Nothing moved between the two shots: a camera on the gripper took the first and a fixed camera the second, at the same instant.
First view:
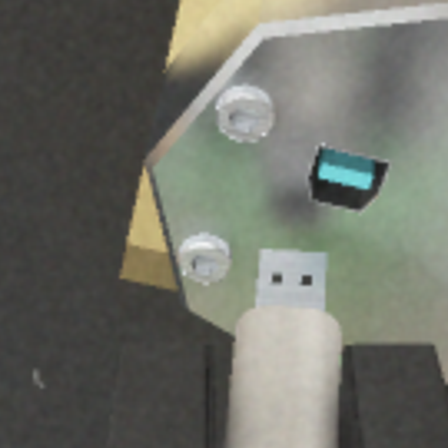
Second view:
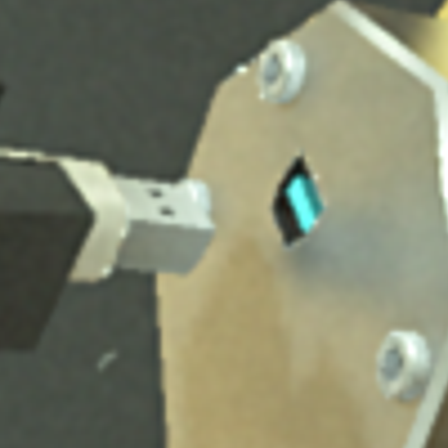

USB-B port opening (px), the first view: (345, 180)
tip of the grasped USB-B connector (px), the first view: (292, 272)
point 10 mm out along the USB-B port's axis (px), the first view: (342, 231)
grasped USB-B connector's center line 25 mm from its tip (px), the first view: (283, 419)
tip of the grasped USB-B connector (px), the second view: (191, 234)
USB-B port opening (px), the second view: (295, 203)
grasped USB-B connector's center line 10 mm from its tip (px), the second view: (114, 224)
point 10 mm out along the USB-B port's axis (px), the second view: (219, 192)
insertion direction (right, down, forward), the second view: [0.85, 0.15, 0.51]
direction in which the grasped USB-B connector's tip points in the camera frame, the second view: [0.84, 0.14, 0.53]
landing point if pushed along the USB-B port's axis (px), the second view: (243, 242)
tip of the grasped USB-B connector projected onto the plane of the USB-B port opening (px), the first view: (295, 237)

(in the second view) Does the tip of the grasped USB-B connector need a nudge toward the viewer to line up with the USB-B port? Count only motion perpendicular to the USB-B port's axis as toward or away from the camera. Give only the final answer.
yes

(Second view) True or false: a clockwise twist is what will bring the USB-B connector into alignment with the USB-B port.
True

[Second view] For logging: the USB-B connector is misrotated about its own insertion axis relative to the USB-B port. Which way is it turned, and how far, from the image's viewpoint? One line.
counterclockwise 11 degrees

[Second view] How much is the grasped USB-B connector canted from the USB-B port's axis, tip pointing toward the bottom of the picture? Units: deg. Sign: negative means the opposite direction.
-1
